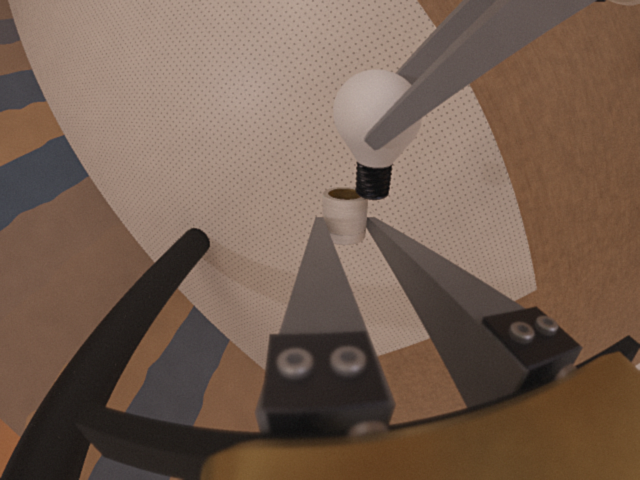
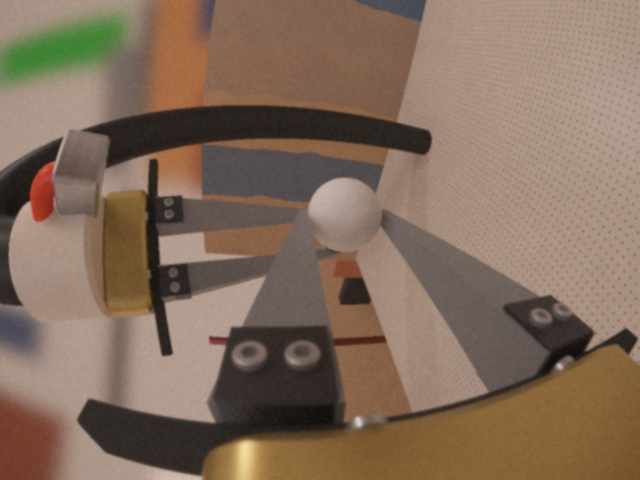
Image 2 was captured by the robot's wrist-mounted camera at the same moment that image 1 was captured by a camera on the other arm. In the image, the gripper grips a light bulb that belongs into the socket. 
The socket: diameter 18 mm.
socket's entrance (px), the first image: (345, 193)
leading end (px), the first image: (372, 191)
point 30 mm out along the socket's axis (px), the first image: (346, 135)
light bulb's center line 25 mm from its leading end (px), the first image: (375, 143)
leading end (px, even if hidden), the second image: (335, 240)
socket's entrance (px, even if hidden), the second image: (344, 224)
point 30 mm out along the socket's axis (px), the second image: (361, 205)
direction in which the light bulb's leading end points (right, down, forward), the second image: [-0.07, 0.35, 0.93]
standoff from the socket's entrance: 0.0046 m
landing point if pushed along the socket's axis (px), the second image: (333, 242)
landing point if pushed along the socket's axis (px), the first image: (371, 200)
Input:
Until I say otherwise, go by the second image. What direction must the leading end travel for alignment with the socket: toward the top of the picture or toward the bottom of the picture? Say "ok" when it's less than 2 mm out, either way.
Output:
up
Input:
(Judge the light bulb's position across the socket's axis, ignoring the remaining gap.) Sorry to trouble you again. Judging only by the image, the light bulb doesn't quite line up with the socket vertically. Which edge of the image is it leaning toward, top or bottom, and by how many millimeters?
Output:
Bottom, 13.6 mm
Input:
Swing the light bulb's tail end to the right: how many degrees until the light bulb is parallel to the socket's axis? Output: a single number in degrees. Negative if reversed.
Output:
+11
